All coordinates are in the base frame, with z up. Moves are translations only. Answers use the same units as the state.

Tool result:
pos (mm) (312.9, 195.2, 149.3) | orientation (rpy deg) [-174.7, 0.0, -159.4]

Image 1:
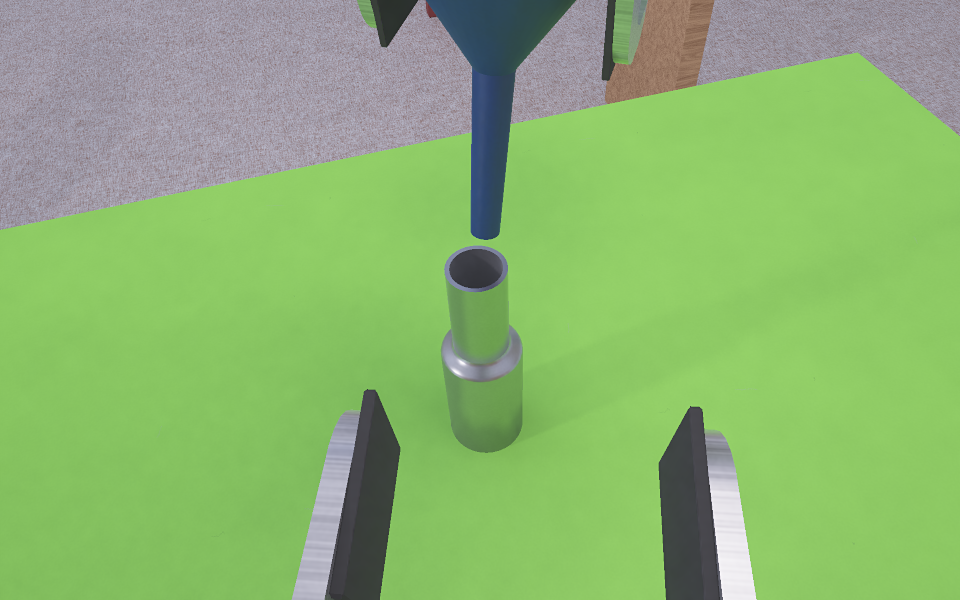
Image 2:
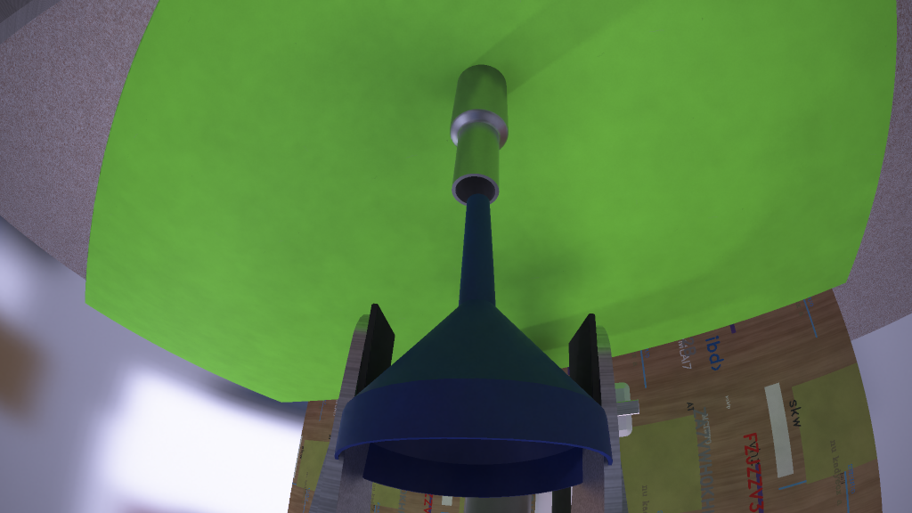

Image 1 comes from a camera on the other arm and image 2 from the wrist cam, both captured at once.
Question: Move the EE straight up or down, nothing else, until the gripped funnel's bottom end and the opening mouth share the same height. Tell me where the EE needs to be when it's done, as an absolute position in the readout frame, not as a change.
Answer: (312.9, 195.2, 138.4)
